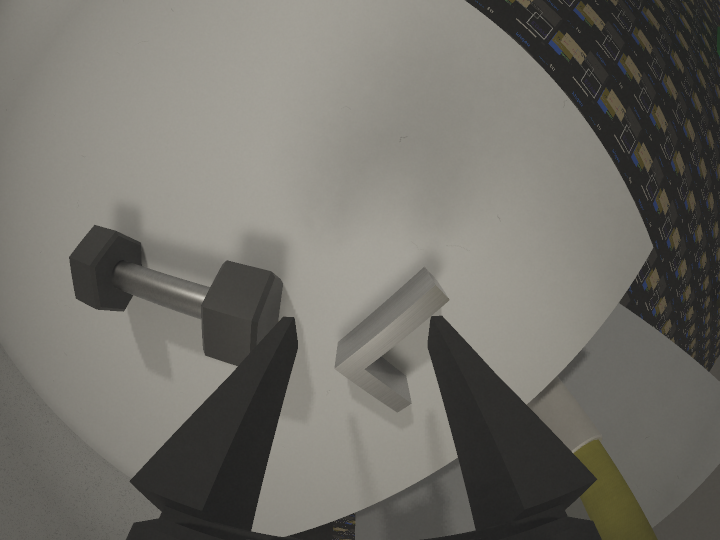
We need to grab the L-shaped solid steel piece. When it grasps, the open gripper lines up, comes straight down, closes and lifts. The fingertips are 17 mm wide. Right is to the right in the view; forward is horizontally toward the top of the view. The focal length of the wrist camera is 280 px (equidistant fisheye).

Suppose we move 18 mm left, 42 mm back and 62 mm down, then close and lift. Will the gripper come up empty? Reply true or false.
true
